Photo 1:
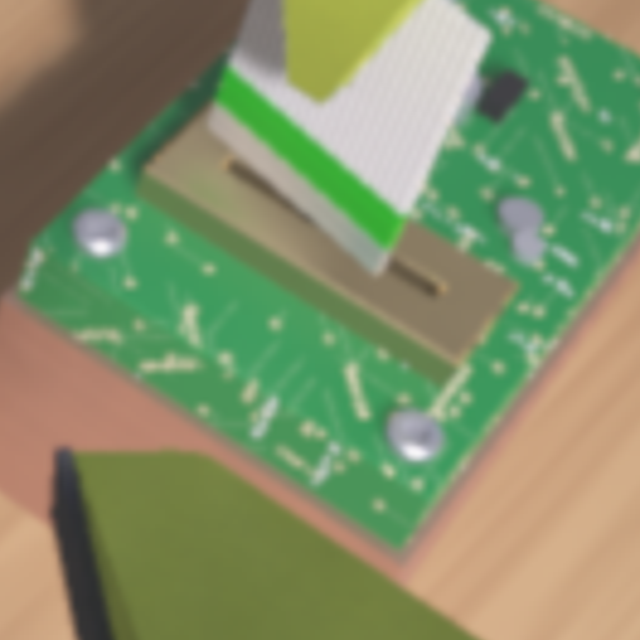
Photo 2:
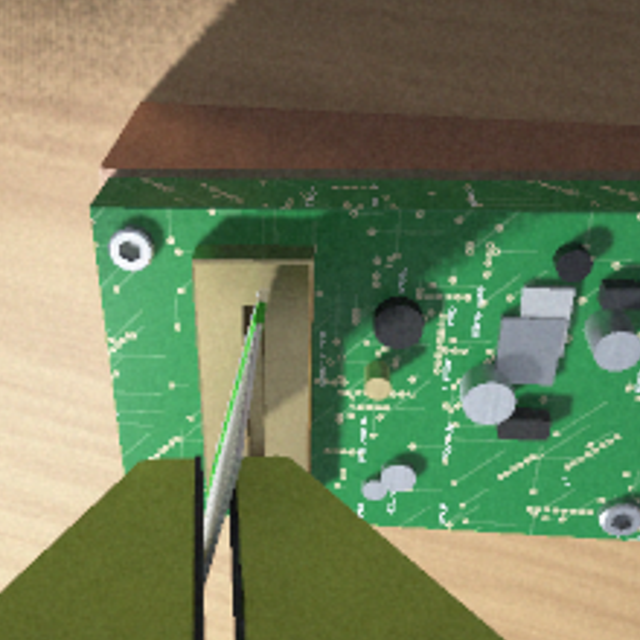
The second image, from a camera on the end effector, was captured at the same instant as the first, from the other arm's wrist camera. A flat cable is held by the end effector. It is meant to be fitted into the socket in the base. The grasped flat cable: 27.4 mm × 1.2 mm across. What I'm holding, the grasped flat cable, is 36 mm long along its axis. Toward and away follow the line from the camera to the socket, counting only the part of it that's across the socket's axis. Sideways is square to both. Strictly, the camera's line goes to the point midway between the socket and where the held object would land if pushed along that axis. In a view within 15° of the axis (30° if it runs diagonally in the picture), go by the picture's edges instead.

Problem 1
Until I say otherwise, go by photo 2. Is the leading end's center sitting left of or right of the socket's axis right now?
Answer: Left
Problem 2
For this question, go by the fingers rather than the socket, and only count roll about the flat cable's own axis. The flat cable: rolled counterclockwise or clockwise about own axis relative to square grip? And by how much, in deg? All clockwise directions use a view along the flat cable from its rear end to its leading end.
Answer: Clockwise, 13°
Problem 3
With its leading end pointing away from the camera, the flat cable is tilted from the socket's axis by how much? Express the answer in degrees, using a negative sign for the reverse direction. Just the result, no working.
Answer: 2
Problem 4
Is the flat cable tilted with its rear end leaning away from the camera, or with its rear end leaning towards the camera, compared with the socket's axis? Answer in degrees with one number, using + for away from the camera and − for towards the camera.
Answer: -2
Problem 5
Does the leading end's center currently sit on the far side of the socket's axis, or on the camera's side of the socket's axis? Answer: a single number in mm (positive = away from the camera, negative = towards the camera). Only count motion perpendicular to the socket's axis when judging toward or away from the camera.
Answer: -4.5
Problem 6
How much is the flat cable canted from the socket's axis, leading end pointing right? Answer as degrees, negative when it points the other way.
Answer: -1
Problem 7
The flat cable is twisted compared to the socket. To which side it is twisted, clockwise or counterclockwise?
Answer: Clockwise
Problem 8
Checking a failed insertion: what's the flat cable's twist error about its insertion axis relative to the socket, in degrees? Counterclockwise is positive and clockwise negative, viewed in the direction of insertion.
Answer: -15°
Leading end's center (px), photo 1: (292, 196)
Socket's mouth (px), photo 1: (330, 224)
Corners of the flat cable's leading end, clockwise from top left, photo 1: (207, 126), (214, 122), (381, 270), (374, 274)
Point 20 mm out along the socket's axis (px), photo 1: (383, 106)
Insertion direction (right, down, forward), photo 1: [-0.08, 0.62, 0.78]
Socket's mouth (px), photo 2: (254, 397)
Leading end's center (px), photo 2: (240, 376)
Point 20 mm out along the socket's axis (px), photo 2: (237, 489)
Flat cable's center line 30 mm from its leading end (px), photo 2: (215, 522)
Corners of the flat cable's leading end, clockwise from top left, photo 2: (259, 286), (268, 288), (222, 456), (214, 454)
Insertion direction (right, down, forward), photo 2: [0.14, -0.54, 0.83]
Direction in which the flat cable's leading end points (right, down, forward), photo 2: [0.11, -0.52, 0.85]
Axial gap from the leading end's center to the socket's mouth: 2.4 mm
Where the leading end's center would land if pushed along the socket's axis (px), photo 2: (242, 367)
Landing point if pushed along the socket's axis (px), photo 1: (286, 209)
